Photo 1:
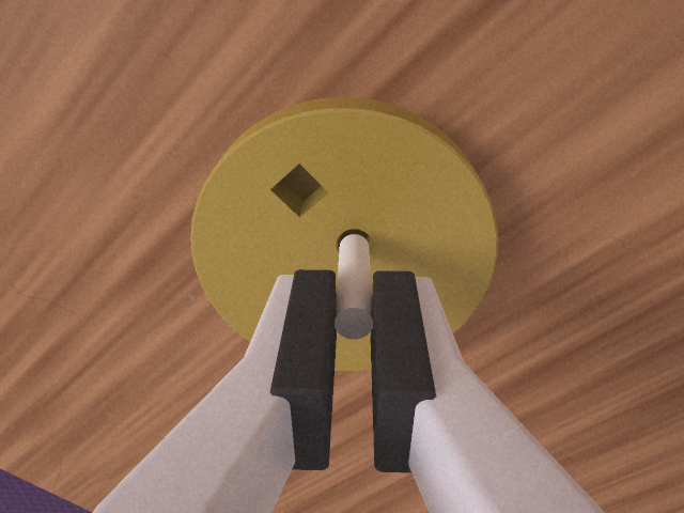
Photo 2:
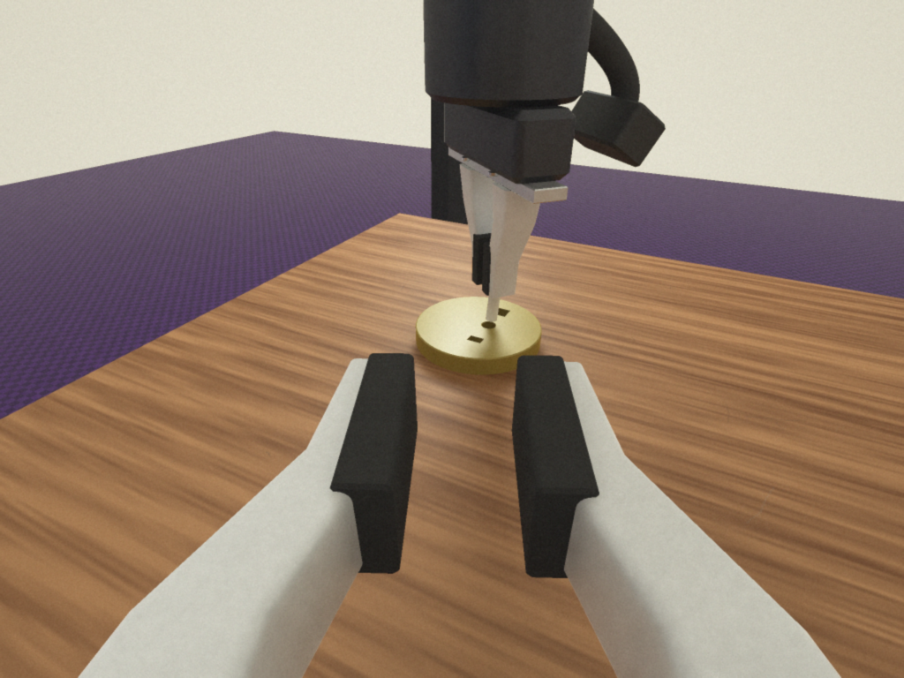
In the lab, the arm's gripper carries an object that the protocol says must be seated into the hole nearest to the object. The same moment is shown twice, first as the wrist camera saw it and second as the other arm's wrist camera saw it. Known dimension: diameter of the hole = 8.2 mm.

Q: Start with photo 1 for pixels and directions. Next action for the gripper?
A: Swing the object's back end 4 deg farther from the camera, pivoting on its tip. Shift the object 2 mm farther from the camera. Then slide it straight in.
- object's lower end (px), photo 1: x=354, y=247
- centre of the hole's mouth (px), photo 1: x=354, y=245
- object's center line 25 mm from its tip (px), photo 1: x=353, y=308
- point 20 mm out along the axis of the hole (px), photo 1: x=354, y=295
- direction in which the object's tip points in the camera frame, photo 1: [0.03, -0.46, 0.89]
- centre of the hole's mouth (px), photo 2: x=488, y=325
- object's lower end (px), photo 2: x=491, y=319
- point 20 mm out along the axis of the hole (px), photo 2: x=490, y=294
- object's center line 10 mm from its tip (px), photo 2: x=493, y=303
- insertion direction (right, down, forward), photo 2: [-0.01, 0.86, 0.52]
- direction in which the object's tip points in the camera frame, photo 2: [-0.09, 0.86, 0.50]
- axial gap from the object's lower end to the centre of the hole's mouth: 4 mm
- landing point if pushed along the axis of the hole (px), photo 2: x=490, y=324
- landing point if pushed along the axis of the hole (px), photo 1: x=354, y=239
